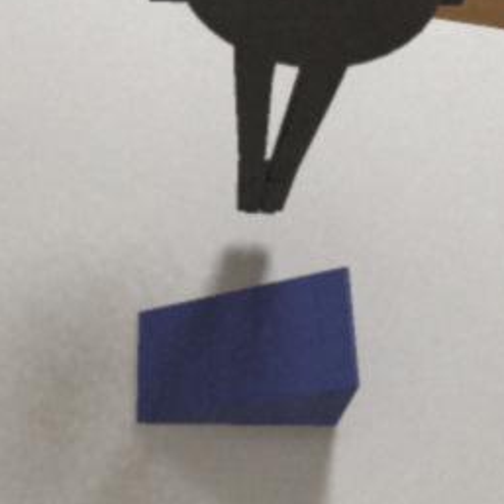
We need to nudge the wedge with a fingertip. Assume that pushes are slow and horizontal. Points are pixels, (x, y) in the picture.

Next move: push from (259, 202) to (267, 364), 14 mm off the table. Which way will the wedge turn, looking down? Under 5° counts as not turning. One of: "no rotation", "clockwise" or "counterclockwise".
no rotation

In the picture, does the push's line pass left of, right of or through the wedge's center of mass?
Through it

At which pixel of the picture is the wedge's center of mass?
(267, 354)

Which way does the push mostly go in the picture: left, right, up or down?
down
